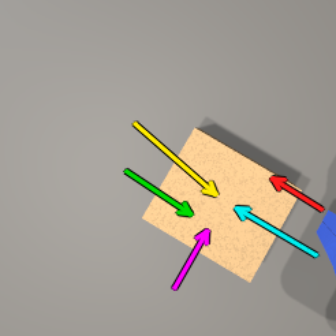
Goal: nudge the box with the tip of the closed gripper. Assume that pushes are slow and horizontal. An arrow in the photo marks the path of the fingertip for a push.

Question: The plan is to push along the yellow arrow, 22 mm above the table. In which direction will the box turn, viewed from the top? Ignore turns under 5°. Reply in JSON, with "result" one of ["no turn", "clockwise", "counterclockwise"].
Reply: {"result": "no turn"}
